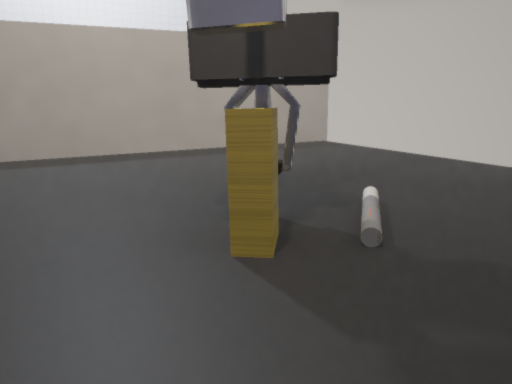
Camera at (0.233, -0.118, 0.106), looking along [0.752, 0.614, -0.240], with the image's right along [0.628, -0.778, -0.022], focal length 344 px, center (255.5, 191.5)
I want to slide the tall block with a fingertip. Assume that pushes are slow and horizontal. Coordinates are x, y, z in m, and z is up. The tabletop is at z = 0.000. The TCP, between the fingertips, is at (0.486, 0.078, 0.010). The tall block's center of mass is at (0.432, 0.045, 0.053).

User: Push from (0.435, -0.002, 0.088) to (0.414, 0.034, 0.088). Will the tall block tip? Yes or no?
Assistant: Yes
